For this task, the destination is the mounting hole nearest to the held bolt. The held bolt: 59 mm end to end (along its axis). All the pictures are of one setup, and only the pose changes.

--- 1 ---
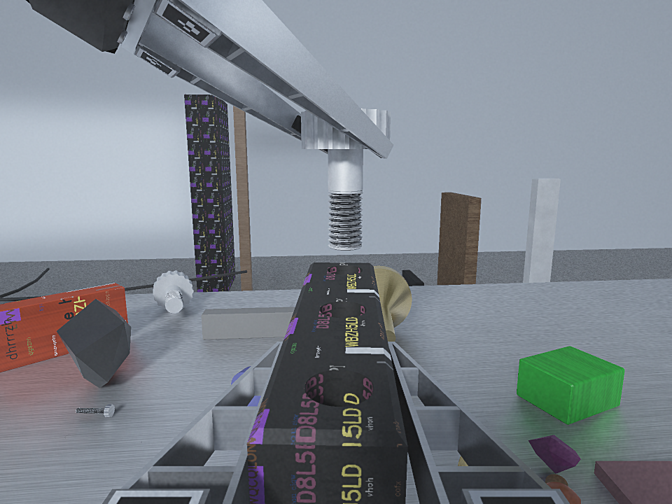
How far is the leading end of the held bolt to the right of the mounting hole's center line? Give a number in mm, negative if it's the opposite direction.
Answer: 0.0
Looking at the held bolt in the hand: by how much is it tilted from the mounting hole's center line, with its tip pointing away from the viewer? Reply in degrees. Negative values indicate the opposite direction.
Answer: 0

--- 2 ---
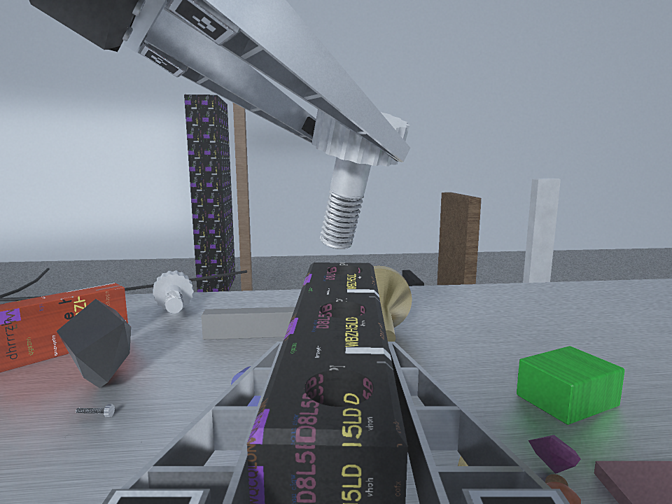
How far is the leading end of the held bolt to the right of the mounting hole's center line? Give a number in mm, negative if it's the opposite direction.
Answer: -4.3
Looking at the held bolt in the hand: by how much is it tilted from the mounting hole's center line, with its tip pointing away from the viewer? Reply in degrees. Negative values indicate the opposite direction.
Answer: 14

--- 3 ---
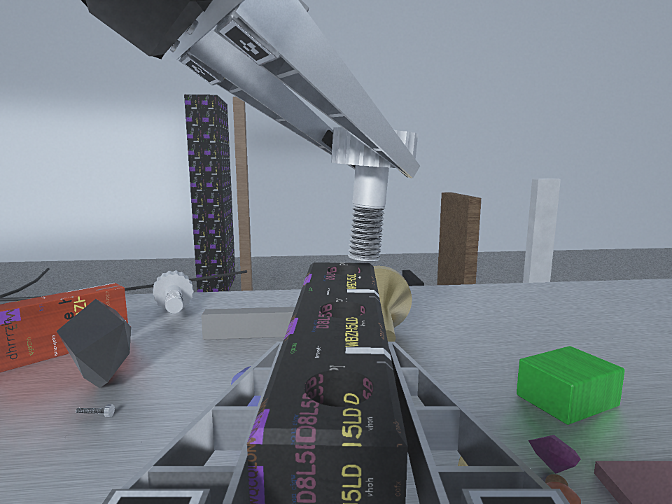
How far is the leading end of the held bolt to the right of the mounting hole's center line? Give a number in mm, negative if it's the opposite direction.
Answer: 8.9
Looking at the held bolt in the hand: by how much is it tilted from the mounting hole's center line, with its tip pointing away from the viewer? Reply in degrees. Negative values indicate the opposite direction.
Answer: -1

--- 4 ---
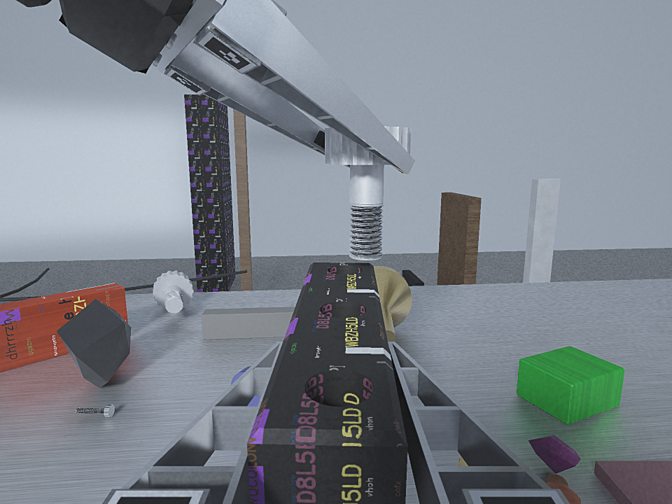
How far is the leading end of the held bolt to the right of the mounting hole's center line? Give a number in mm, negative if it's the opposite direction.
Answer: 9.6
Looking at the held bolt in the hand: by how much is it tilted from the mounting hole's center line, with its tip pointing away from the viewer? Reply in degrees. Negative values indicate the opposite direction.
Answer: 0

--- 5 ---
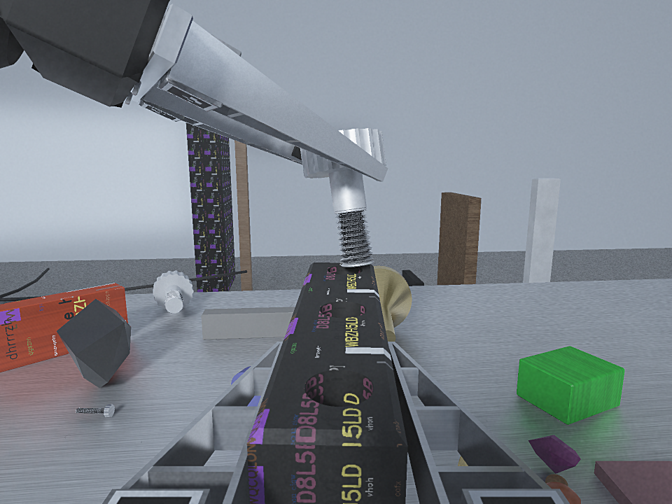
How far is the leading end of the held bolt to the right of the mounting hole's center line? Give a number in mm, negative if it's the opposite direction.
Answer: 5.9
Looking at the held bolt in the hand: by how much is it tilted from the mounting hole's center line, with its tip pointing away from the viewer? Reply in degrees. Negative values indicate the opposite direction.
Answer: -8

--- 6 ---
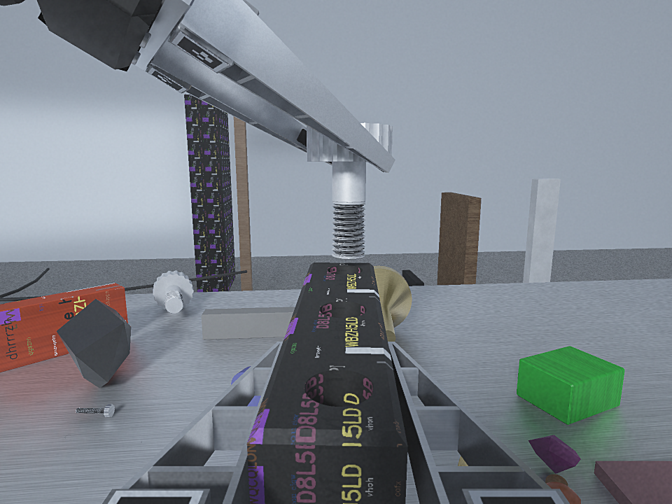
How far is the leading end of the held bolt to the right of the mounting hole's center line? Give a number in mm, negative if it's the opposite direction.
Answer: 1.5
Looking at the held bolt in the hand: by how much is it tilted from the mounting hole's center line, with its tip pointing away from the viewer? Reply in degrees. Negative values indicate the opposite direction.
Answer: -2

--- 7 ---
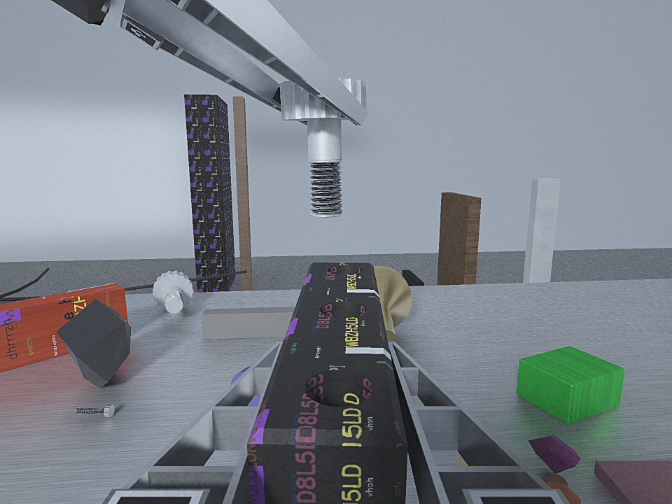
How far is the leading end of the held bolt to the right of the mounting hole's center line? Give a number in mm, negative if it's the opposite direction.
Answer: -8.8
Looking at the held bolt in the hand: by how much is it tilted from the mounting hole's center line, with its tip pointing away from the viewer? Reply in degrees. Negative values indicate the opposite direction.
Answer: 2

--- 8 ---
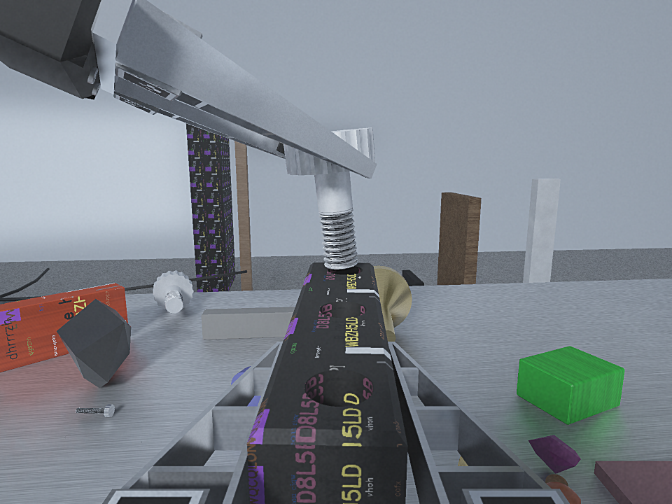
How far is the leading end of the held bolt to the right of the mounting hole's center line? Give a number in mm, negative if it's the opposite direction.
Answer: -1.7
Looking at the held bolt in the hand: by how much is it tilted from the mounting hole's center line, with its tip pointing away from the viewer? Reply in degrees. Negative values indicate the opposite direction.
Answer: 3
